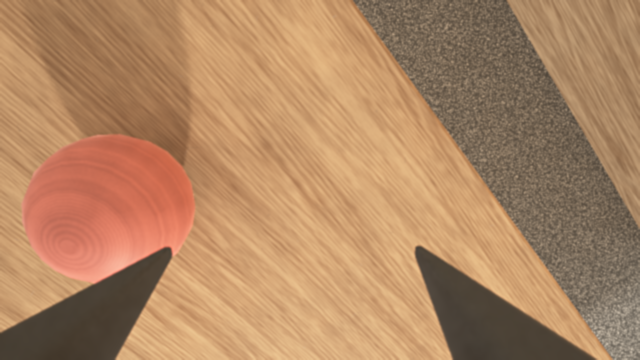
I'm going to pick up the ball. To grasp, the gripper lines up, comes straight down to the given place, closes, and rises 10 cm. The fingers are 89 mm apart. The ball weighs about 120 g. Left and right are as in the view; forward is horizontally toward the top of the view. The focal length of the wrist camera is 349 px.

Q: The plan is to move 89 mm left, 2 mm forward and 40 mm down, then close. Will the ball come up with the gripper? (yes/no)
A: yes
